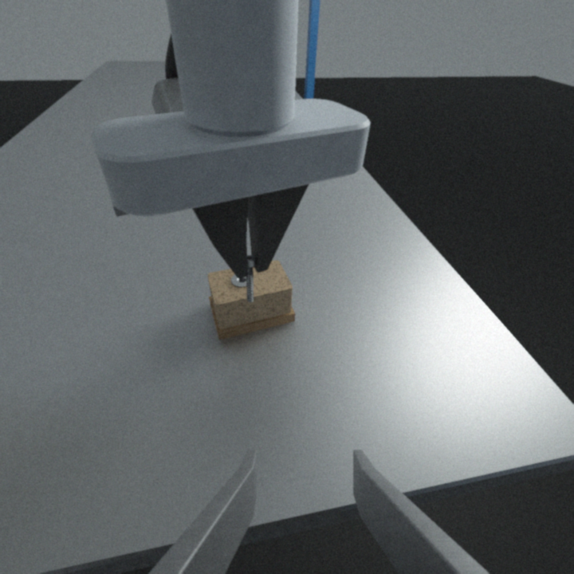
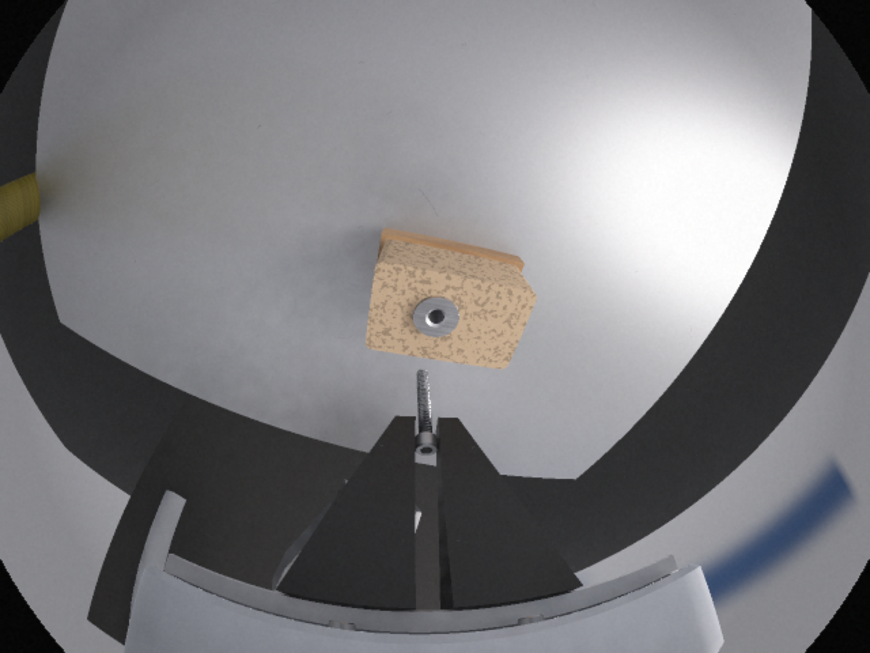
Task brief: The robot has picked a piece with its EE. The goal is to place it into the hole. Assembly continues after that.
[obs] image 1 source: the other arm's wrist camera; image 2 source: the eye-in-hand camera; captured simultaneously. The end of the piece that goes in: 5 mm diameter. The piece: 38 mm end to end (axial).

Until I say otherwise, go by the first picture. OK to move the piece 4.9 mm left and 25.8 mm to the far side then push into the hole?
Yes. It's already straight, so go ahead.
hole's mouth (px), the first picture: (242, 279)
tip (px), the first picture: (250, 300)
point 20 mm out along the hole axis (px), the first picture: (240, 259)
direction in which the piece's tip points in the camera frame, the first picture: [-0.06, 0.75, 0.66]
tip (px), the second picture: (422, 373)
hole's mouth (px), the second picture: (436, 318)
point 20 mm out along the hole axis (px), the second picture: (438, 351)
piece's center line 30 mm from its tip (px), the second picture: (425, 430)
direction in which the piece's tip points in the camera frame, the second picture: [-0.07, -0.54, 0.84]
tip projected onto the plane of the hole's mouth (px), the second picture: (422, 370)
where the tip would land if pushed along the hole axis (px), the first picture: (250, 301)

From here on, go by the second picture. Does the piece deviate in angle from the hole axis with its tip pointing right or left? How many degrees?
left, 2°
